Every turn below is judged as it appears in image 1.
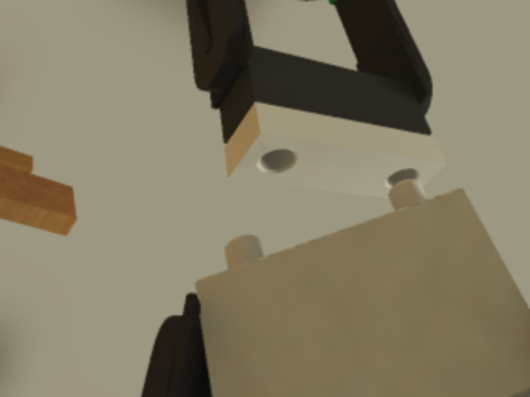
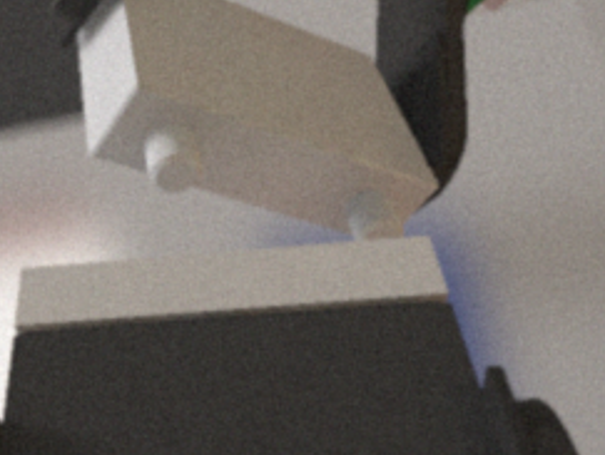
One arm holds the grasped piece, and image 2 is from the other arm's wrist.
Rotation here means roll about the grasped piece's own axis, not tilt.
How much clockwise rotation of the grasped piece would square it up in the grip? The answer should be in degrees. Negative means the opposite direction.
-2
